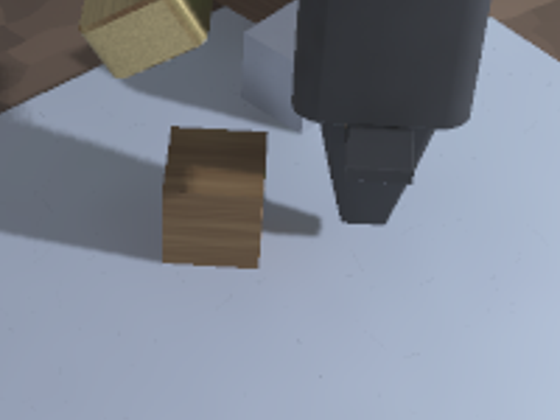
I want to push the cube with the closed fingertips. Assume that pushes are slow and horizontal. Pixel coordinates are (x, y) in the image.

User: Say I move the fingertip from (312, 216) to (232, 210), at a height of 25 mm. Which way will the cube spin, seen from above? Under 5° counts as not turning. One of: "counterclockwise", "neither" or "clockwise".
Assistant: clockwise
